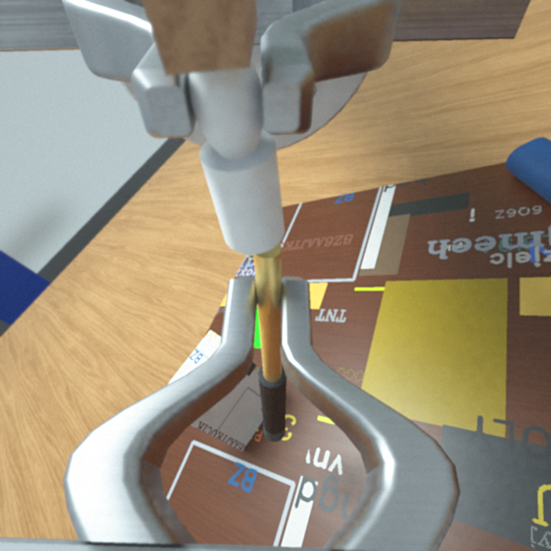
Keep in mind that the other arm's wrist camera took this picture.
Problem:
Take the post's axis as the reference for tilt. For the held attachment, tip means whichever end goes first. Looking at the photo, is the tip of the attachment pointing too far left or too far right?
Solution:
It's pointing too far right.

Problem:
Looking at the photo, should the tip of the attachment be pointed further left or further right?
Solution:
It should be pointed further left.

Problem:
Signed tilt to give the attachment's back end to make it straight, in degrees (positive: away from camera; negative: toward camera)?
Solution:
+4°

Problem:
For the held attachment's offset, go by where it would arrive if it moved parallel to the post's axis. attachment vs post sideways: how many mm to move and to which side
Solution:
2.4 mm, right
